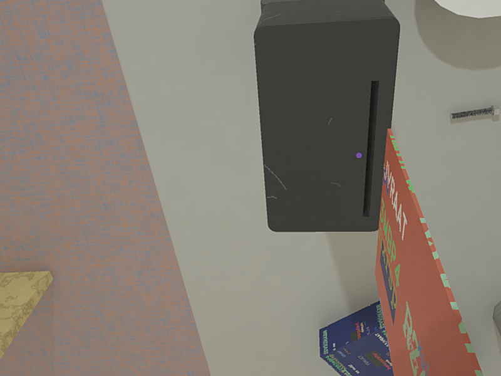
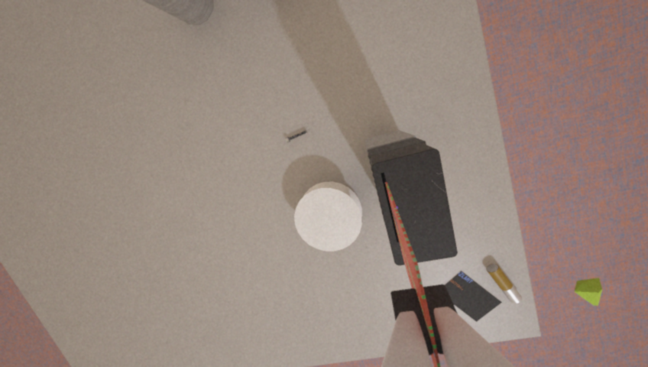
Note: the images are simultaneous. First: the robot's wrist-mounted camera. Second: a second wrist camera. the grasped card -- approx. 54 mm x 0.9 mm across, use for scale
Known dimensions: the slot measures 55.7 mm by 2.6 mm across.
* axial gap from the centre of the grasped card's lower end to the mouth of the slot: 32 mm

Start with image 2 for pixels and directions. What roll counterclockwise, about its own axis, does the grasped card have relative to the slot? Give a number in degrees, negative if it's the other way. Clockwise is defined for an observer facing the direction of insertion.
0.0
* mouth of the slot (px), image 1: [370, 154]
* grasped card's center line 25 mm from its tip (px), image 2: [402, 243]
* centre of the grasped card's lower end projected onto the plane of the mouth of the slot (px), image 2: [390, 206]

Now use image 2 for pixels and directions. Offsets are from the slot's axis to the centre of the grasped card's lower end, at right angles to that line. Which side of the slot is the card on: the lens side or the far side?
the lens side

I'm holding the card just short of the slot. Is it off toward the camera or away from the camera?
It's off toward the camera.
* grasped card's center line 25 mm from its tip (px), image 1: [395, 260]
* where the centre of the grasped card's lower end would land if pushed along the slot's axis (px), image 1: [369, 159]
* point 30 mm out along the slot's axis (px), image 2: [396, 225]
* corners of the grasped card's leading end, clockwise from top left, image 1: [386, 132], [390, 132], [377, 269], [374, 269]
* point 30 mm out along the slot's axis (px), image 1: [381, 199]
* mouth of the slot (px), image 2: [390, 208]
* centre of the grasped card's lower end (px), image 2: [395, 223]
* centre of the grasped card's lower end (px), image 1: [381, 208]
